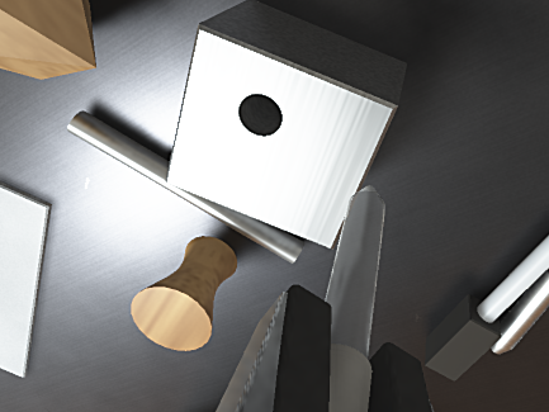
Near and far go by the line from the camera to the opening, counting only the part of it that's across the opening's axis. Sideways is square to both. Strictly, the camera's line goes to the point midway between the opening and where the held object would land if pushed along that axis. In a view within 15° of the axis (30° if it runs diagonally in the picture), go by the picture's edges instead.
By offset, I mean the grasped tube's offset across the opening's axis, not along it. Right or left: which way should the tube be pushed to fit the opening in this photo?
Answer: It should be pushed to the left.

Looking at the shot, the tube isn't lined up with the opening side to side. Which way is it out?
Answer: Right

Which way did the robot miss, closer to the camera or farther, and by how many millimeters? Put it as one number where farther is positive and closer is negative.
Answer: +2.9 mm

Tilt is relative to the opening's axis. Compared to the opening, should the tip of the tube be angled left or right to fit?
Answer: Right.

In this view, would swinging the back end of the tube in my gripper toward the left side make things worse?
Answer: No

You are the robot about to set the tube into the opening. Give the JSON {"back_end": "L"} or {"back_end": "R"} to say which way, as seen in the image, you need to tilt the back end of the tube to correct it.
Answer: {"back_end": "L"}
